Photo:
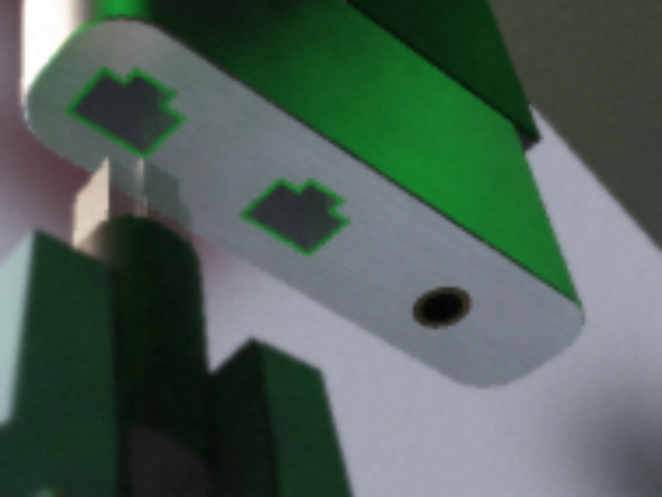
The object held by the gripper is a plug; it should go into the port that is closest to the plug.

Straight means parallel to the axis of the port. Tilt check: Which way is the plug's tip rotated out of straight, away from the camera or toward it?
The tip is rotated 11.5° away from the camera.

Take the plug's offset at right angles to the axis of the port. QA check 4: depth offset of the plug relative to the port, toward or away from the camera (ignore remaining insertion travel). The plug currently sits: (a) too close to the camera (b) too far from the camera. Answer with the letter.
a

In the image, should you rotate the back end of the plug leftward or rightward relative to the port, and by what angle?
Rightward, 1.6°

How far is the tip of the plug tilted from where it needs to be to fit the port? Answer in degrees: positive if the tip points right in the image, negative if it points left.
+1.6°
